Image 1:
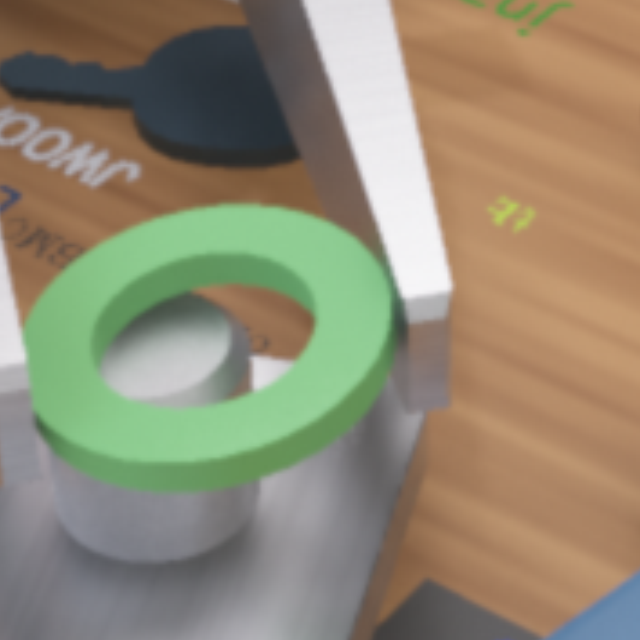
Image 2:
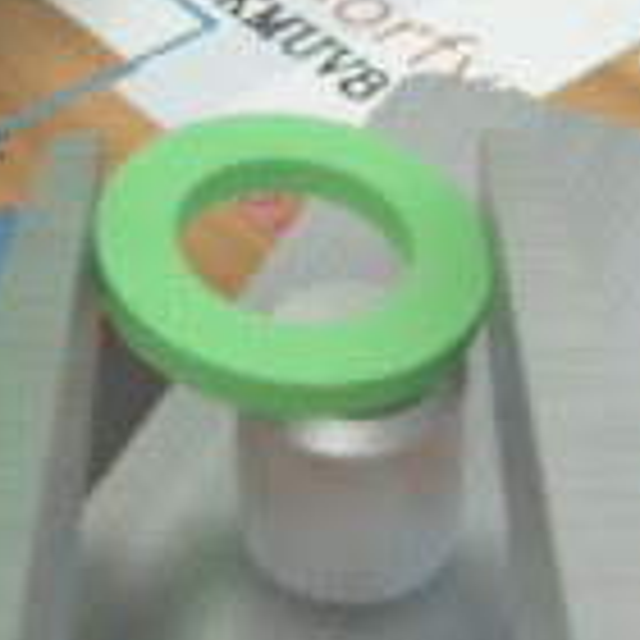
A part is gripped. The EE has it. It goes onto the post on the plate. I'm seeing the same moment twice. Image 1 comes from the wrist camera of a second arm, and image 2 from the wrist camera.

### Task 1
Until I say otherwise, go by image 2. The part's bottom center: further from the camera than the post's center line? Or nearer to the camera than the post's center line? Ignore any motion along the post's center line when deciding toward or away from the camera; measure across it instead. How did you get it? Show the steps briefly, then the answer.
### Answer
Image 2: bottom at (288, 270), post at (351, 348)
Image 1: bottom at (211, 360), post at (143, 340)
Let g be the gap along the axis, d the offset away from image 2's camera, and s the offset to the right in image 2
s ≈ -5.7 mm
In image 2 it looks 6.7 mm out along the axis: 0.72 g + 0.69 d + 0.01 s = 6.7
In image 1 it looks -2.6 mm out along the axis: 0.77 g - 0.64 d - 0.06 s = -2.6
Solving: g = 2.3 mm, d = 7.4 mm
Answer: further

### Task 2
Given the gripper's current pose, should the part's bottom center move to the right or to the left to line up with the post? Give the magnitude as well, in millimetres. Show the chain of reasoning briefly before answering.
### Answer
Bottom at (288, 270), post at (351, 348)
Gap along the axis ≈ 2.4 mm
Pushed straight on, it lands at (288, 290)
Its miss has a component of 62.4 px to the left
Scale that way ≈ 10.86 px/mm
Offset = 62.4 / 10.86 = 5.7 mm
Answer: right, 5.7 mm

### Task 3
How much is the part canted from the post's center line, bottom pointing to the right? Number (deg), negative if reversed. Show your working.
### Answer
Bottom at (288, 270)
10 mm back along its center line: (301, 186)
If it were straight, that would be at (288, 185)
The difference has a component of 13.5 px to the right
At about 10.98 px/mm, that's 13.5 / 10.98 = 1.2 mm
Its back end leans asin(1.2 / 10) = 7° that way, so its bottom points to the left
Answer: -7
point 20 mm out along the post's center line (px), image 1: (128, 180)
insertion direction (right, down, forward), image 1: [0.02, 0.79, 0.61]
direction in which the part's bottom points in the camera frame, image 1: [0.14, 0.77, 0.62]
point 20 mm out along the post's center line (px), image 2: (353, 171)
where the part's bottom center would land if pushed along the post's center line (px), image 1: (212, 378)

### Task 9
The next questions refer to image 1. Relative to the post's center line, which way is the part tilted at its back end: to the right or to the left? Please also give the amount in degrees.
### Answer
left, 7°
